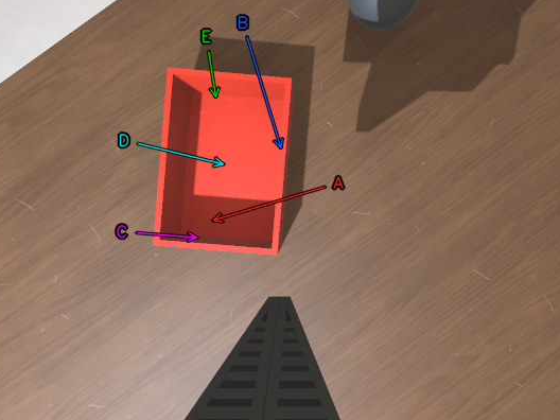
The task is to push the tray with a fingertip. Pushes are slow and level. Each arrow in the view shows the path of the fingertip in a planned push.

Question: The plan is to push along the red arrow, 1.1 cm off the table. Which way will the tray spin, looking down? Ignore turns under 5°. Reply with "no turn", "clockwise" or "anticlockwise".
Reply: clockwise

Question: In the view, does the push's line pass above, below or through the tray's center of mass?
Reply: Below it

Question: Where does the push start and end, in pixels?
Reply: From (325, 186) to (213, 220)
